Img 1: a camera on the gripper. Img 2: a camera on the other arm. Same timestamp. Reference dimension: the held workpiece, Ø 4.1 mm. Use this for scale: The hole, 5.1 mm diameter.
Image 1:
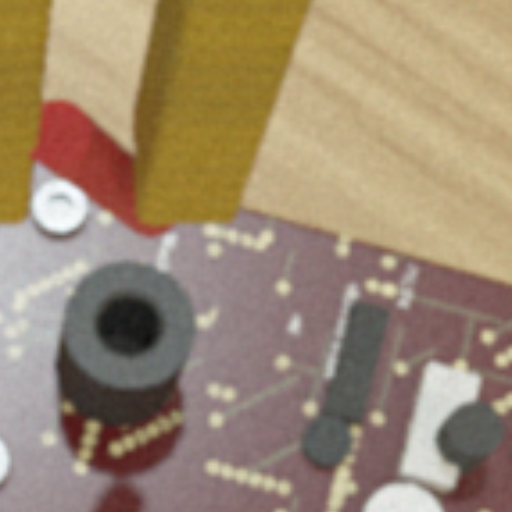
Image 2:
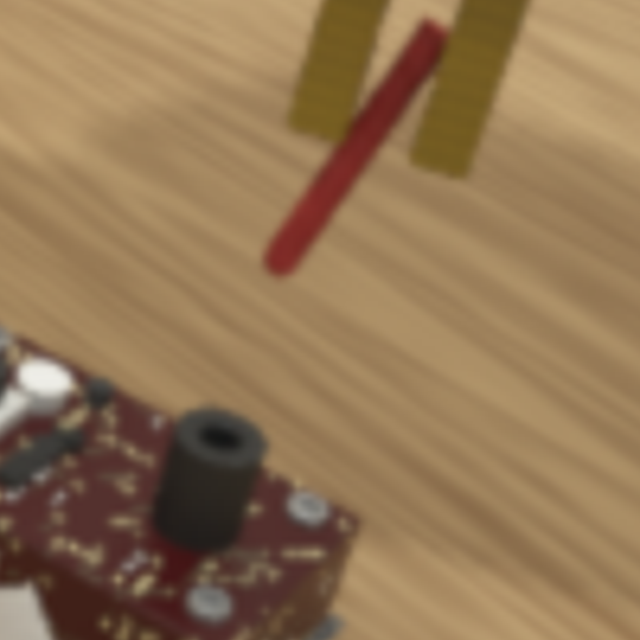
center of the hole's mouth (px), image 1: (129, 323)
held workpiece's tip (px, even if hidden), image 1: (155, 213)
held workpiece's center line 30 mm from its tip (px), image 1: (65, 140)
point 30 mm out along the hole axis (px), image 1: (166, 200)
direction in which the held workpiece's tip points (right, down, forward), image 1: [0.25, 0.08, 0.97]
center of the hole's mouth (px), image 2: (221, 436)
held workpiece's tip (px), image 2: (271, 273)
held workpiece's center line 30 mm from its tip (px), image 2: (426, 48)
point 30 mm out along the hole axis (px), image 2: (287, 220)
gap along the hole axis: 23.7 mm
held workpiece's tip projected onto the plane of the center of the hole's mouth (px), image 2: (219, 441)
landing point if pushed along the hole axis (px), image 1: (128, 309)
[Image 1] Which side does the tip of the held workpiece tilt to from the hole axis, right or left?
right
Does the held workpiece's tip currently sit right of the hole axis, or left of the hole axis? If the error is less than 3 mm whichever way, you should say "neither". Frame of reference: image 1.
neither
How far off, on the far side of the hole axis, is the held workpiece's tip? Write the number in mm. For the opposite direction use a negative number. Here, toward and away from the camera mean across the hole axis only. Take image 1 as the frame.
1.2
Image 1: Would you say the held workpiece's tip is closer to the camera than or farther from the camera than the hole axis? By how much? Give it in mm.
farther, 1.2 mm
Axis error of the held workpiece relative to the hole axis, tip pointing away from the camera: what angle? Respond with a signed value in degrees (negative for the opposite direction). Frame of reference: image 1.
15
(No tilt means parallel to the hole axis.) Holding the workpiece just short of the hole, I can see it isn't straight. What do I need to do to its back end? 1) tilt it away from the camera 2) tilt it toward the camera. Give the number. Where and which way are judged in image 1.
1
